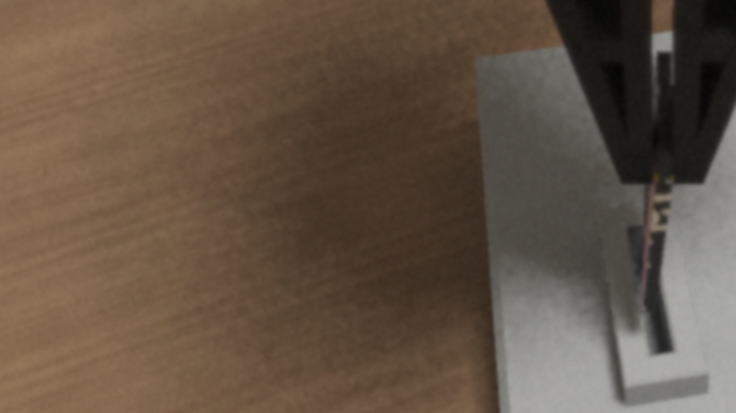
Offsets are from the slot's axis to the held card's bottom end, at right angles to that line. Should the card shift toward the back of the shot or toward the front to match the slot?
Toward the front
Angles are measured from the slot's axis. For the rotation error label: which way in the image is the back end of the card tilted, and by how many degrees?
Right, 5°
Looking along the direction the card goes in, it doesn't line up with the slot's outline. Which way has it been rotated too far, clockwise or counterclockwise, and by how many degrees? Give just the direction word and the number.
clockwise 10
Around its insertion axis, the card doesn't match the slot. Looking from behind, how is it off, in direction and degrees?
Clockwise by 10°
